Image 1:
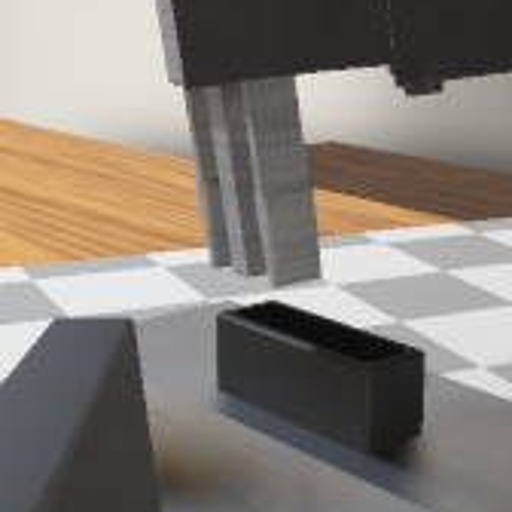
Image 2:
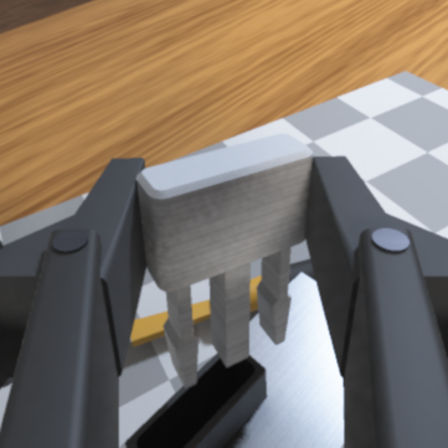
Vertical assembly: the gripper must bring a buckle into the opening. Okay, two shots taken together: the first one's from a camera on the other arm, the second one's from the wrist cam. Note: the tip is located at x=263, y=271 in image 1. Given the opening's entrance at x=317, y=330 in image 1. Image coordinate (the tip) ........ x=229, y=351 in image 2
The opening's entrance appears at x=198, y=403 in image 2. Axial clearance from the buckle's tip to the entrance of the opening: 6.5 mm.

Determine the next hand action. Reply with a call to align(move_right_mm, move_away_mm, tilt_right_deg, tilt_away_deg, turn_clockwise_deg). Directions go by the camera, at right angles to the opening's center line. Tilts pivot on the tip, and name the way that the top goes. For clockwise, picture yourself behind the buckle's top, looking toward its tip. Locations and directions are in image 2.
align(-8.9, -6.9, -5, -8, -16)
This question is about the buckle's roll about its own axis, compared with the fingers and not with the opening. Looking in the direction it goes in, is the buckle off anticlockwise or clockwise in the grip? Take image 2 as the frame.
anticlockwise
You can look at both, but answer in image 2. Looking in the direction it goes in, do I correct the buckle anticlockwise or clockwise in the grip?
clockwise
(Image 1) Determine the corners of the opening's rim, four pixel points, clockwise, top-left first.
x=228, y=312, x=272, y=302, x=413, y=350, x=369, y=364
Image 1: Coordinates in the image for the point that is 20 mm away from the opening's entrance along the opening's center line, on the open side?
x=319, y=194
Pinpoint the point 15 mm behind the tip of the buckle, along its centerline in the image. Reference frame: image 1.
x=249, y=172
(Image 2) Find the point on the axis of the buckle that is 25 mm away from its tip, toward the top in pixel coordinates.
x=229, y=266
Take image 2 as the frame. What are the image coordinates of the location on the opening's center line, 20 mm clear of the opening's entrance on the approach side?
x=187, y=354
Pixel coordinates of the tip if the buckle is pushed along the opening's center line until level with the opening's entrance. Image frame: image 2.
x=231, y=366
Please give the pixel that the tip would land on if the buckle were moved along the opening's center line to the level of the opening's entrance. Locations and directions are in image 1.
x=263, y=313
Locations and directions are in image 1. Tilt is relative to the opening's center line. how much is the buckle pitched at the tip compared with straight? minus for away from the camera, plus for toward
+4°
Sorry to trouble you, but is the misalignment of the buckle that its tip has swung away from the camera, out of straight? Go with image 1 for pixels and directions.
No
